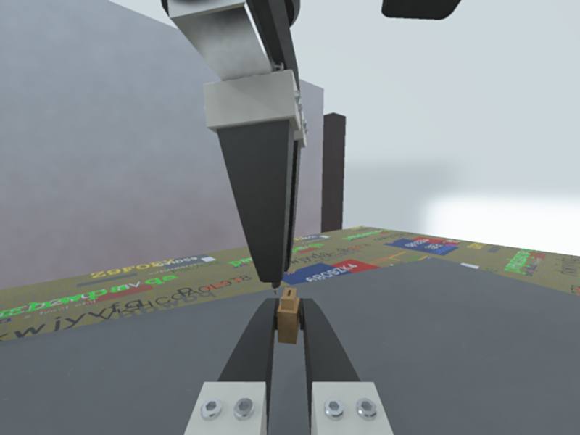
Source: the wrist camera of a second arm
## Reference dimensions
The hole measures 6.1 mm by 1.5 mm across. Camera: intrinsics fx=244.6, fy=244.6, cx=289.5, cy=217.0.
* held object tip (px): (276, 292)
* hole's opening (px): (289, 292)
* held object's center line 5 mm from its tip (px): (276, 283)
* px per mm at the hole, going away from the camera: 1.0
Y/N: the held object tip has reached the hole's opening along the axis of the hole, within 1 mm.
yes
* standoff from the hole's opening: 0 mm
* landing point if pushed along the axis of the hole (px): (276, 293)
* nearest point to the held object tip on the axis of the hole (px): (289, 292)
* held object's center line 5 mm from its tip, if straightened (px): (276, 283)
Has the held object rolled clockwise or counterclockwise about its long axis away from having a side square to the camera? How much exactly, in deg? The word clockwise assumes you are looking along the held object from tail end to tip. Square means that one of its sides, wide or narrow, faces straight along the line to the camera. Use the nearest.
Hard to tell from this view: probably between 42° clockwise and 3° clockwise. A closer look or another angle would help.
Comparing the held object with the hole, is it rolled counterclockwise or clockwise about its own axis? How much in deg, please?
Unclear from this view: probably between 20° clockwise and 20° counterclockwise. I'd look again from closer, or from another side.
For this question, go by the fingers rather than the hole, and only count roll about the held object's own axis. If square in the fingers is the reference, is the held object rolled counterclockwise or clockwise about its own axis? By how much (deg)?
Hard to tell from this view: somewhere between 5° clockwise and 35° counterclockwise. I'd look again from closer, or from another side.
